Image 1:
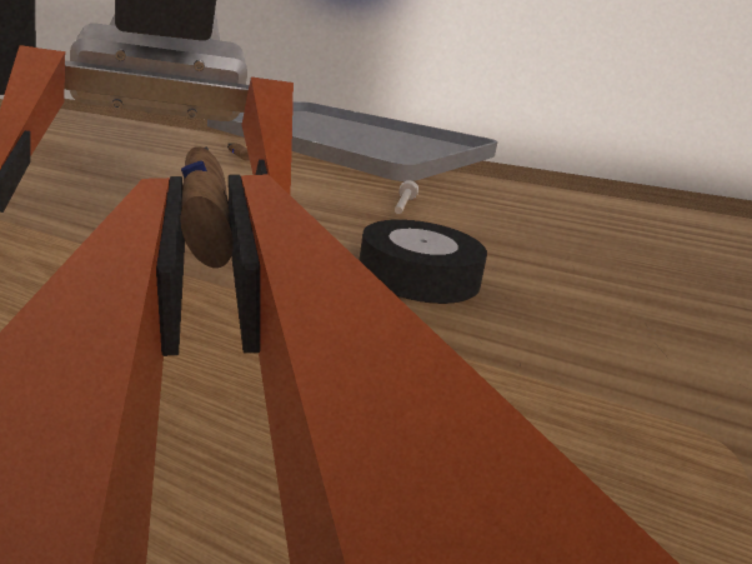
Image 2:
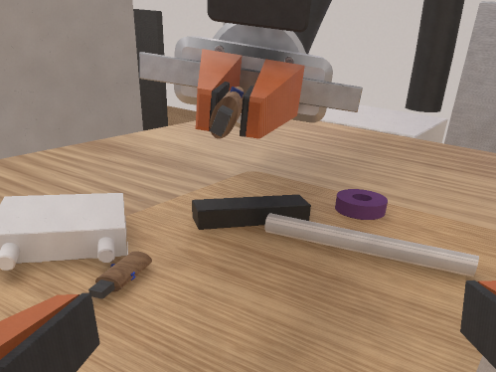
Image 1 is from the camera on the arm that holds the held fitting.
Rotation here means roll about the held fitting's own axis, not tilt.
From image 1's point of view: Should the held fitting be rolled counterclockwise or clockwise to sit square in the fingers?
clockwise
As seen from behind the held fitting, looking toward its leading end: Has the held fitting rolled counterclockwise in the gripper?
yes
